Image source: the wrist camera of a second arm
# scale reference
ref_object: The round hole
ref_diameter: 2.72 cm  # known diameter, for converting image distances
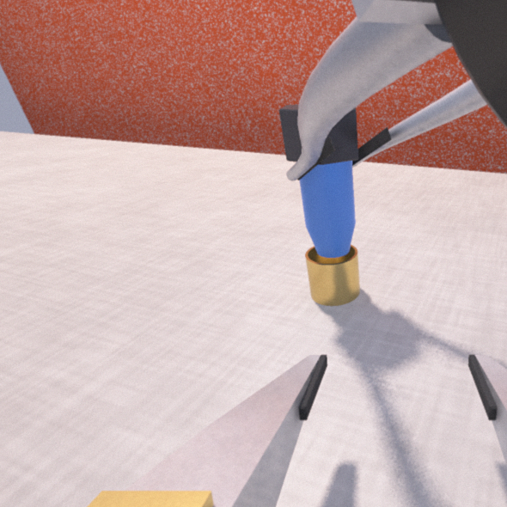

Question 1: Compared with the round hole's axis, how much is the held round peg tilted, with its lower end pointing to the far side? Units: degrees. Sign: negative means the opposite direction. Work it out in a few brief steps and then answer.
Lower end at [333, 250]
30 mm back along its center line: [328, 198]
If it were straight, that would be at [328, 198]
The difference has a component of 0.0 px to the far side
At about 0.6 px/mm, that's 0.0 / 0.6 = 0.0 mm
Its back end leans asin(0.0 / 30) = 0° that way
Answer: 0
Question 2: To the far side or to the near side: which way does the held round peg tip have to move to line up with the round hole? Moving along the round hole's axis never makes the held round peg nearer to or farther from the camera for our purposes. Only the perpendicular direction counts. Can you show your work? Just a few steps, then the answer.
Lower end at [333, 250], round hole at [331, 252]
Gap along the axis ≈ 2.8 mm
Pushed straight in, it lands at [333, 255]
Its miss has a component of 2.5 px to the near side
Scale that way ≈ 0.78 px/mm
Offset = 2.5 / 0.78 = 3.2 mm
Answer: far side
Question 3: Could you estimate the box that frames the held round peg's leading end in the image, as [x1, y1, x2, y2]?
[317, 243, 349, 257]
